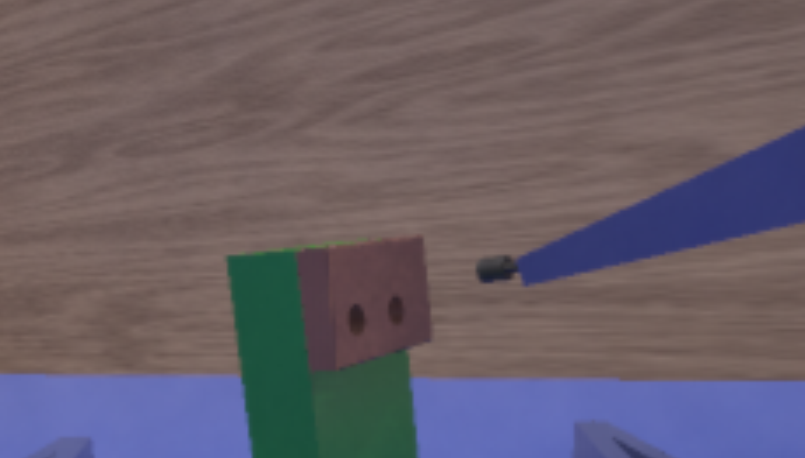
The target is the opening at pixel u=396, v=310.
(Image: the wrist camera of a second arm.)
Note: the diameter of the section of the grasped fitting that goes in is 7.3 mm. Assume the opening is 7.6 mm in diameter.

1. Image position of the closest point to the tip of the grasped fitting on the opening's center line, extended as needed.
(402, 310)
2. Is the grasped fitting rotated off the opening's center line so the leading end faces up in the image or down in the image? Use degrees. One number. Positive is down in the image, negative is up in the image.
2
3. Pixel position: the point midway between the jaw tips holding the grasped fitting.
(530, 270)
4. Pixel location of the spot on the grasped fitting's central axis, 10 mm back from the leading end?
(513, 267)
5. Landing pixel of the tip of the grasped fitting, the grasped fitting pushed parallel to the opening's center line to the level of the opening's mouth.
(475, 271)
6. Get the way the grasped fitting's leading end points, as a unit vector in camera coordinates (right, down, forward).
[-0.85, 0.03, 0.53]
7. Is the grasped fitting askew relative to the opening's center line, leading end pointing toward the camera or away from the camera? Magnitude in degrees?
Hard to tell from this view: probably between 26° toward and 7° away. A closer look or another angle would help.
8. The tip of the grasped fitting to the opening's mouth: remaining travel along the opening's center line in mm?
1.9 mm
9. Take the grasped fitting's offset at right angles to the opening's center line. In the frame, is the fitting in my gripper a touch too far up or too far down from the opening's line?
up
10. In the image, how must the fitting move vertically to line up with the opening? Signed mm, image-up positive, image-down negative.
-9.2 mm
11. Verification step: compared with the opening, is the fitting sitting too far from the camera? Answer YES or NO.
YES
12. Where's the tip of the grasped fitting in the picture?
(481, 270)
